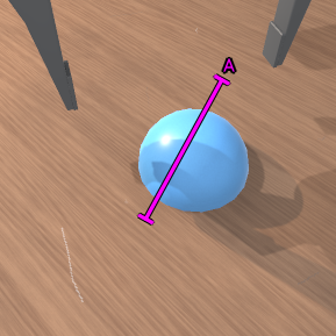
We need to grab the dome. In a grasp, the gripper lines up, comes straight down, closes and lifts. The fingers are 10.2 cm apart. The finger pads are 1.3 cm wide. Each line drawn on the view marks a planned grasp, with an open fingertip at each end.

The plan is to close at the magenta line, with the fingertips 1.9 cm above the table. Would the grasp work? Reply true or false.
false
